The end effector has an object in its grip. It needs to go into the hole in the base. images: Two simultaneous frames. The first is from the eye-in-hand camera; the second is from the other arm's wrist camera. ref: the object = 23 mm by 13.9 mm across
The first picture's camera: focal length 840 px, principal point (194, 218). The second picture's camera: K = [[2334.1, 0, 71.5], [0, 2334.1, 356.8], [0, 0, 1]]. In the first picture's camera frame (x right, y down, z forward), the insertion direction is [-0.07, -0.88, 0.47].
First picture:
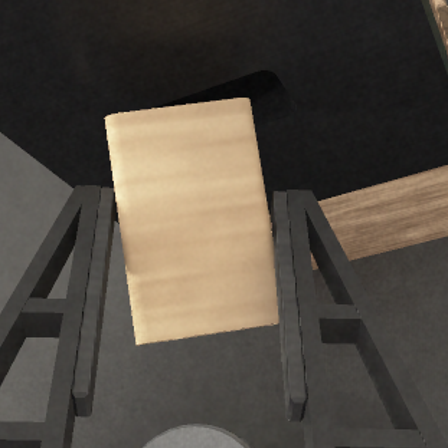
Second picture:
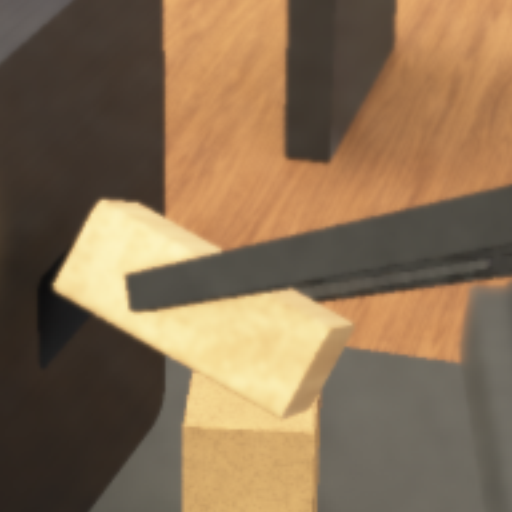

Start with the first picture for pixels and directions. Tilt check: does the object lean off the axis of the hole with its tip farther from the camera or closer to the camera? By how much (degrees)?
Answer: closer, 20°
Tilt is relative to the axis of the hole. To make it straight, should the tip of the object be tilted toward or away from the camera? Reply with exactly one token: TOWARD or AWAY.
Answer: AWAY
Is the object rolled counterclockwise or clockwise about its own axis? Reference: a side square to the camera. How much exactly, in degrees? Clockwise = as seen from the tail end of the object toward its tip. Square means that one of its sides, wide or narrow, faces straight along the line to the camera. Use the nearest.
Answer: clockwise, 5°
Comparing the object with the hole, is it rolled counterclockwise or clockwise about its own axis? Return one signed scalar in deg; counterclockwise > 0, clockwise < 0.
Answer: -27
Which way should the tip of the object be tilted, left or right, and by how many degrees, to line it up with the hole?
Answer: Right, 4 degrees
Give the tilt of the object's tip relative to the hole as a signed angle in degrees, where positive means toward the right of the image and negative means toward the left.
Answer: -4°
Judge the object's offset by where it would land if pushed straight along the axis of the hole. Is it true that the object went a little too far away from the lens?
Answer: No
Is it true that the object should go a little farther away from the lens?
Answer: Yes
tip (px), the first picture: (176, 117)
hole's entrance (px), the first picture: (222, 112)
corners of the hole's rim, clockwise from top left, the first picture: (141, 111), (270, 66), (301, 112), (180, 151)
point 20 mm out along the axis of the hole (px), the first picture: (232, 212)
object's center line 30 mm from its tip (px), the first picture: (204, 300)
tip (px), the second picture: (97, 245)
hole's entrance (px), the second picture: (71, 291)
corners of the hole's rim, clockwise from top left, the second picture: (102, 210), (104, 299), (39, 375), (36, 282)
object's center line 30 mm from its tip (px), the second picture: (284, 351)
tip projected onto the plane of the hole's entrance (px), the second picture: (58, 239)
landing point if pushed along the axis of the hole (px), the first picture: (174, 88)
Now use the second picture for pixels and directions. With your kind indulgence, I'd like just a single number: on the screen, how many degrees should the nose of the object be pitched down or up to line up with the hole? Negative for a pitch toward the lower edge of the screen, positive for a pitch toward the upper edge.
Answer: -19°
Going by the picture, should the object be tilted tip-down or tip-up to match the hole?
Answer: tip-down
